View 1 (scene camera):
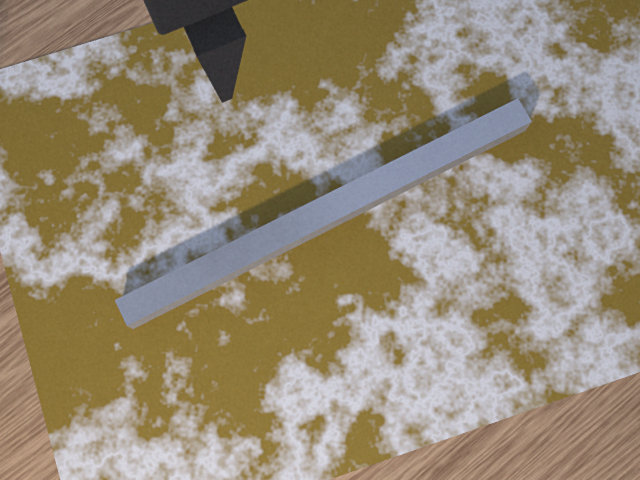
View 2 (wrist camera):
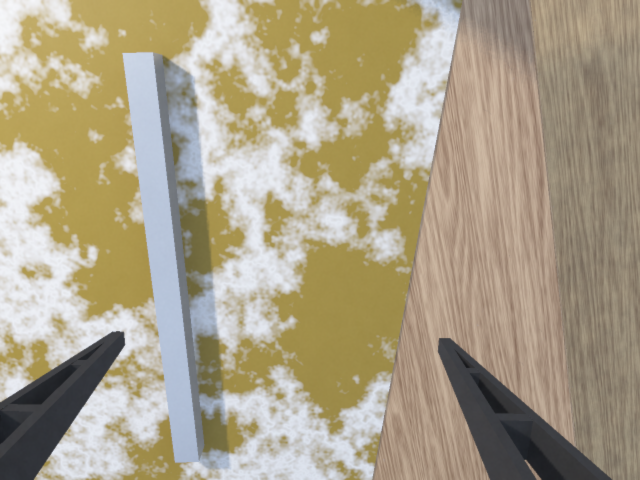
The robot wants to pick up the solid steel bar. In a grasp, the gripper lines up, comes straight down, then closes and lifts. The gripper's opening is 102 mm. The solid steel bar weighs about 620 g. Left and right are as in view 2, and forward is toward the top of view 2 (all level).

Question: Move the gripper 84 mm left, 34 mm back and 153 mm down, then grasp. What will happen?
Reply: It's held firmly, and lifts cleanly.

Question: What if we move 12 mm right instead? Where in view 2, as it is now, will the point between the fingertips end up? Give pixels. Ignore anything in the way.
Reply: [319, 340]

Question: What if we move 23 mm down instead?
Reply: [286, 311]
